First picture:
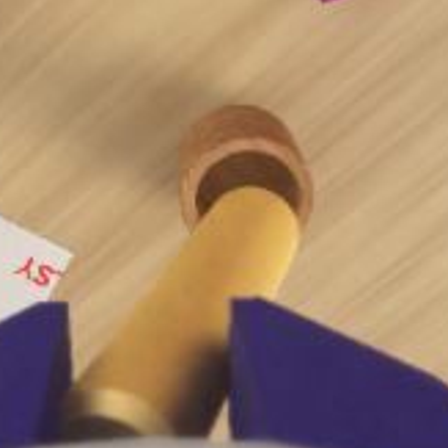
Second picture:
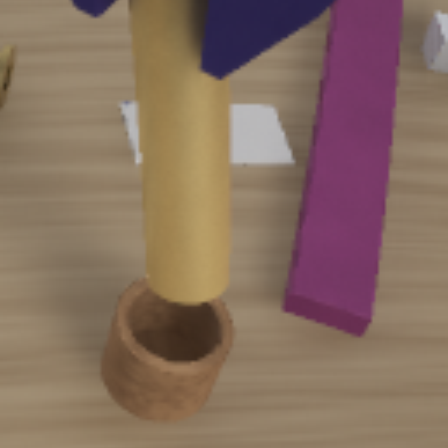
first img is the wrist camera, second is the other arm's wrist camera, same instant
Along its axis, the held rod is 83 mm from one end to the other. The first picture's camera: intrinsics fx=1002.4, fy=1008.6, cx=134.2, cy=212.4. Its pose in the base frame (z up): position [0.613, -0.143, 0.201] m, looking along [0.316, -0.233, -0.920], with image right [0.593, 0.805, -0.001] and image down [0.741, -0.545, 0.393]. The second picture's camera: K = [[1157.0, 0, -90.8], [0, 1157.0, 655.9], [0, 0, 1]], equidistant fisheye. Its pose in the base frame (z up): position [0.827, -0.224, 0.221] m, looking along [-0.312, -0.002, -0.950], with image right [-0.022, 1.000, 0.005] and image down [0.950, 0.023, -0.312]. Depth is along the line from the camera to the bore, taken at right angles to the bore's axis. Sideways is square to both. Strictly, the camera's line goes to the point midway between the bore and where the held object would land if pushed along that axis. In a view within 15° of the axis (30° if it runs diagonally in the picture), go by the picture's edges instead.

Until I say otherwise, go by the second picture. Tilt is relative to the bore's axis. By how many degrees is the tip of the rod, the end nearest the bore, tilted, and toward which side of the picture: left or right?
15.4° to the right

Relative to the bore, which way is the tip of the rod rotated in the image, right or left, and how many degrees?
Right, 15.4 degrees

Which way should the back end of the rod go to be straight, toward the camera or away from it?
Toward the camera, by 9.6°.

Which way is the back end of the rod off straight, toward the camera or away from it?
Away from the camera, by 9.6°.
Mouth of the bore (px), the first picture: x=247, y=201
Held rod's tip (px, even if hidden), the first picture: x=254, y=228
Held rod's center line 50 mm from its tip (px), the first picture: x=184, y=342
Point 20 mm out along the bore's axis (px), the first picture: x=259, y=244
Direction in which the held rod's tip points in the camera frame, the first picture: [0.30, -0.30, 0.91]
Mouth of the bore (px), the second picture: x=175, y=321
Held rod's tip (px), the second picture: x=188, y=284
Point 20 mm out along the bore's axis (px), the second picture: x=195, y=265
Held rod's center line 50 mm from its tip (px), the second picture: x=181, y=70
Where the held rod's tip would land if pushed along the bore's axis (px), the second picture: x=175, y=320
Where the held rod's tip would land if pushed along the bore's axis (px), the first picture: x=246, y=200
